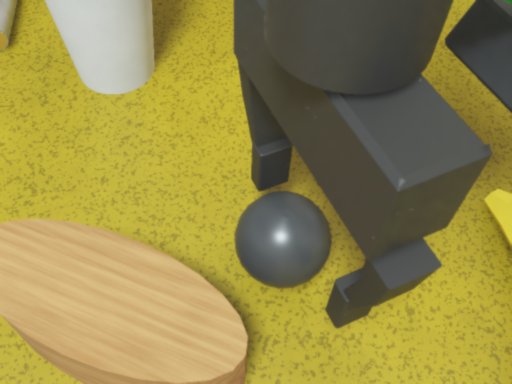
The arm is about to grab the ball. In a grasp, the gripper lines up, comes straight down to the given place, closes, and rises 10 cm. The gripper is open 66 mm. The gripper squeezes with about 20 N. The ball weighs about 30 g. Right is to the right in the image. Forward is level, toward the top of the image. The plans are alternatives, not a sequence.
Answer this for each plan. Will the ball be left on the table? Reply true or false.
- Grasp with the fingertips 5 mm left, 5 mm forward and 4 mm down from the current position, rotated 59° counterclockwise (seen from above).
false
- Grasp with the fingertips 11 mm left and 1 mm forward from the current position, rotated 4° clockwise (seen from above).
false
